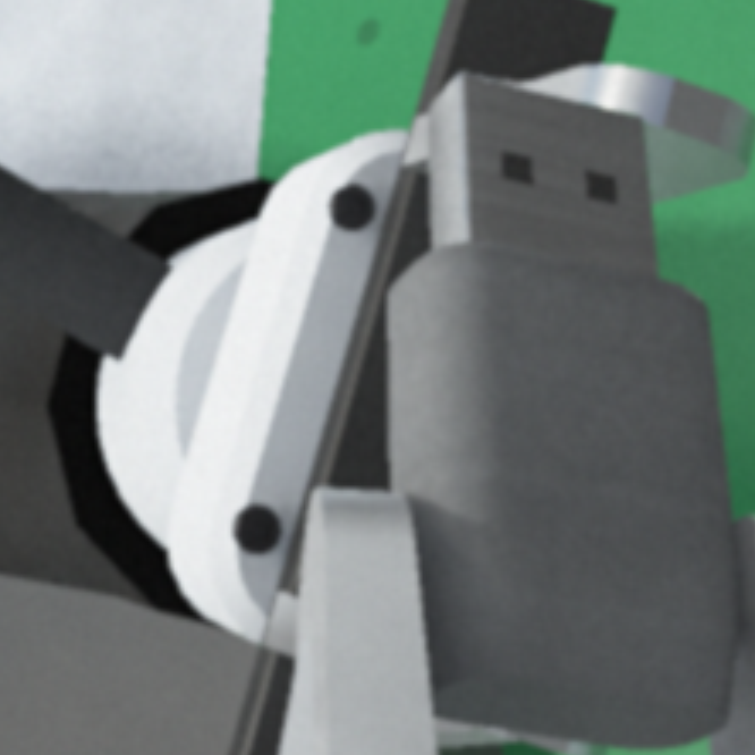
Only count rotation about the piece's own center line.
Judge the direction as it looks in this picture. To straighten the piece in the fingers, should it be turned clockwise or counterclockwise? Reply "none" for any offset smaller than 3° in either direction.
counterclockwise
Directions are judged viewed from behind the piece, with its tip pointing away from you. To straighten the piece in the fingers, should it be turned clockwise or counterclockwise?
counterclockwise
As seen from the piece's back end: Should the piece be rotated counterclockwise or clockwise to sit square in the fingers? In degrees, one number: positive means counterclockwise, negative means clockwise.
17
